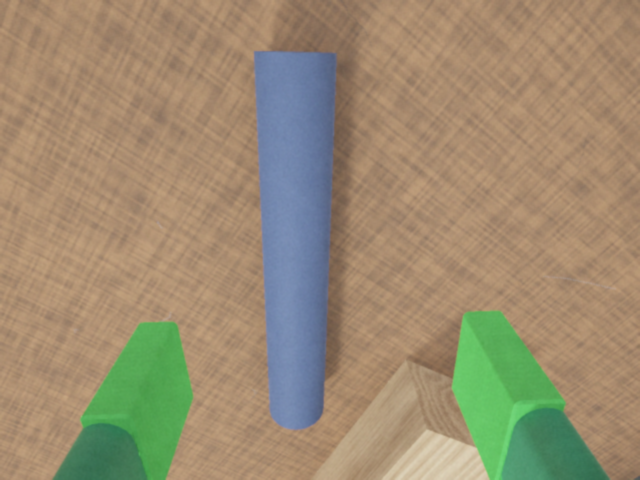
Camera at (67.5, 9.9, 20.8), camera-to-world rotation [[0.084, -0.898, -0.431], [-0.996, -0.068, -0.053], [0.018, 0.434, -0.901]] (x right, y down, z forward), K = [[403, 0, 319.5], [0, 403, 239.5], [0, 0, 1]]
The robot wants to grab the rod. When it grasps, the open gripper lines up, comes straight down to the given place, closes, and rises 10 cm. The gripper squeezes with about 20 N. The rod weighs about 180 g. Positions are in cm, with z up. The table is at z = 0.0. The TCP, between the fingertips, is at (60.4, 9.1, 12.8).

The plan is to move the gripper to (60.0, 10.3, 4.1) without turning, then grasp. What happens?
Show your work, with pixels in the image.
Open fingertips: (214, 230) and (366, 225)
Their height above the table: 4.1 cm
Way in: clear.
Between the pads: nothing. They close 0.5 cm short of it.
Answer: The fingers miss it, and close on air.

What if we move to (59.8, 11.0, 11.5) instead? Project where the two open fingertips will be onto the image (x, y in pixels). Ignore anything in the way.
(130, 342) and (370, 334)

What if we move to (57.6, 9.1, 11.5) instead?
(203, 401) and (423, 394)
